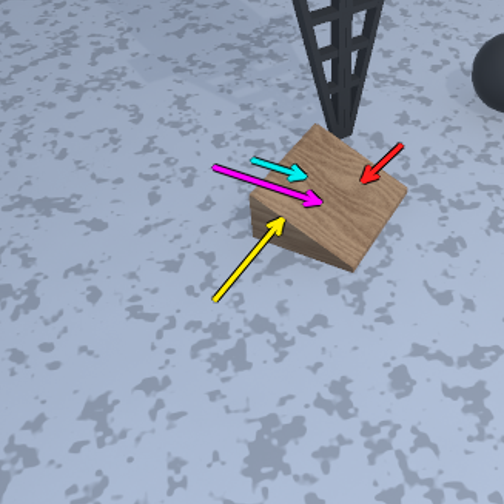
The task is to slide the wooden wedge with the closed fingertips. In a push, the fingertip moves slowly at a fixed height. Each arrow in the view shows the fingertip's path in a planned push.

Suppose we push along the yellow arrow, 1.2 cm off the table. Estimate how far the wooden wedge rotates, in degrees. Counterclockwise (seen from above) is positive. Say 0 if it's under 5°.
0
